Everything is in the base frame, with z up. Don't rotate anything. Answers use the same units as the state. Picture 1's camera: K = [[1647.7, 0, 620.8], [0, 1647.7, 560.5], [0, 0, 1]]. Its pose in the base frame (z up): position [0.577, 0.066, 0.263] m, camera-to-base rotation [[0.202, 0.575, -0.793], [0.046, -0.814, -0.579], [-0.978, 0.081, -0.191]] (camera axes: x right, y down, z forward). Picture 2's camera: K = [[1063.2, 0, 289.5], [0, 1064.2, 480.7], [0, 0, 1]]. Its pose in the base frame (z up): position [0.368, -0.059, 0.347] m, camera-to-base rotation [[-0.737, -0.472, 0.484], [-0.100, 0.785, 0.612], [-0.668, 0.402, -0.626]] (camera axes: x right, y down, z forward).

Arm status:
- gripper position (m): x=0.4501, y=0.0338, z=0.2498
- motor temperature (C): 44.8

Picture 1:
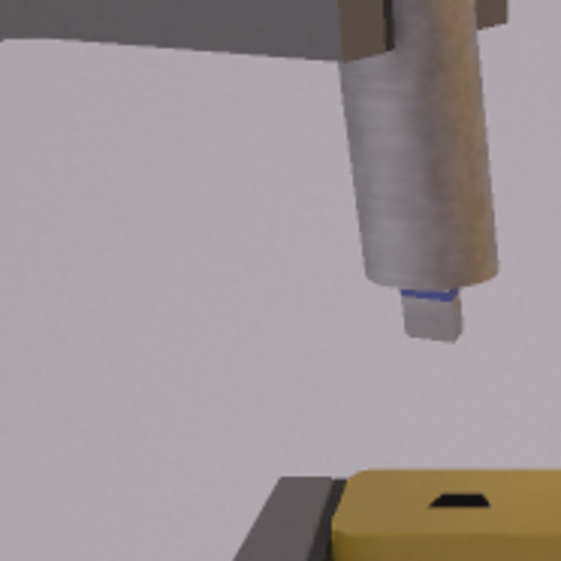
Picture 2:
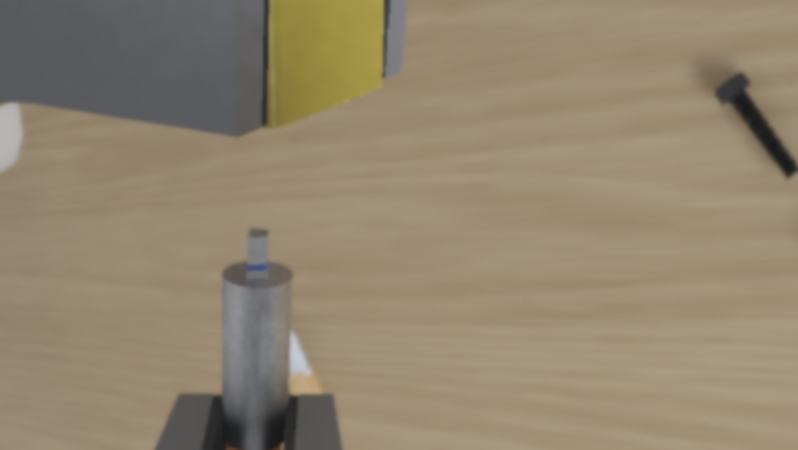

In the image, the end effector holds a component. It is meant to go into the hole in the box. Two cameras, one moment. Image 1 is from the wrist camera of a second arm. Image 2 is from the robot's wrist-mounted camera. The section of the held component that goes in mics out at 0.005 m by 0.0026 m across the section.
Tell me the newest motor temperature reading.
44.8 C
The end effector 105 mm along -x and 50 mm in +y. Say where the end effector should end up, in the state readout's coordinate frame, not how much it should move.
x=0.3451, y=0.0838, z=0.2498
